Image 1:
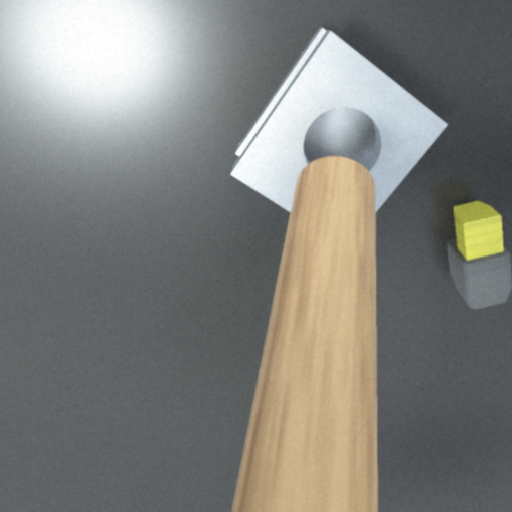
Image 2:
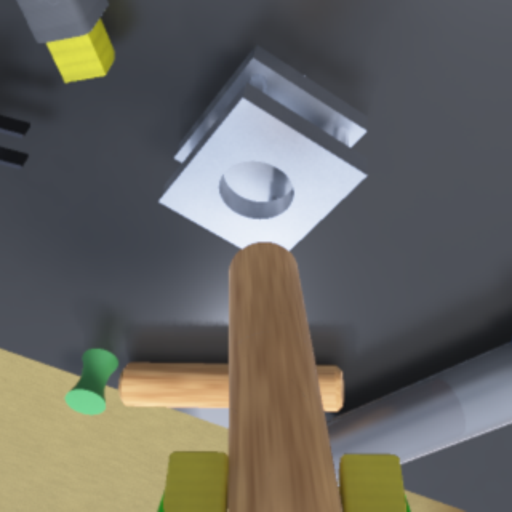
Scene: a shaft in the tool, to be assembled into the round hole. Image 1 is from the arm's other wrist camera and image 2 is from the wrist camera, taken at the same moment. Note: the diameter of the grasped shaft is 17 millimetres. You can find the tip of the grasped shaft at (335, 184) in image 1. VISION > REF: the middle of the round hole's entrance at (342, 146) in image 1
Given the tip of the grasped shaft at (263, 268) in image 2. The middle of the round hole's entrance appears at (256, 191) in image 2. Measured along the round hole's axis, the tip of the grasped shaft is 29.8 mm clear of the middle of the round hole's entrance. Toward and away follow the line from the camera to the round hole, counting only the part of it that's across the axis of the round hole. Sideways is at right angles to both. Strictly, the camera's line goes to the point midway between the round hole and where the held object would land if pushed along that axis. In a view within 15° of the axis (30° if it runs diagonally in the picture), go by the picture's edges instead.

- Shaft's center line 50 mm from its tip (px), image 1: (315, 398)
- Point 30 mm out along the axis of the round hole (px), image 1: (360, 182)
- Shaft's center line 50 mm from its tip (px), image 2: (275, 401)
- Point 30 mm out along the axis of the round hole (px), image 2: (241, 268)
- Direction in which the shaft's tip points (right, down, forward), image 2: [-0.05, -0.30, 0.95]
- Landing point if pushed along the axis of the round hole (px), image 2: (275, 191)
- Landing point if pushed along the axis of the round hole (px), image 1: (322, 148)
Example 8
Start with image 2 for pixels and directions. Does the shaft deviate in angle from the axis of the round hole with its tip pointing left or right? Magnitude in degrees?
Left, 6 degrees
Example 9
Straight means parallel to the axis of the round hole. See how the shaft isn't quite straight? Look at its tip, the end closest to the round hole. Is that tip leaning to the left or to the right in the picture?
Left
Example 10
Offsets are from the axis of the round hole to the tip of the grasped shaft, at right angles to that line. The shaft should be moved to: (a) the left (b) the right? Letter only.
a
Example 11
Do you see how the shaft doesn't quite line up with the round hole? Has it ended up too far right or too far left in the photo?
It's ended up too far right.
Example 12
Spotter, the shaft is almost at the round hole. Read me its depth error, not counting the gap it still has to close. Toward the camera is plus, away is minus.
+1.2 mm
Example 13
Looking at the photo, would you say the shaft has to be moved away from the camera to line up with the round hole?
Yes
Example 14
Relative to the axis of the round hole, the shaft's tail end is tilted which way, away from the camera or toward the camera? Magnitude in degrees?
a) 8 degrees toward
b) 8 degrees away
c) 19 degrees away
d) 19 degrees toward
d
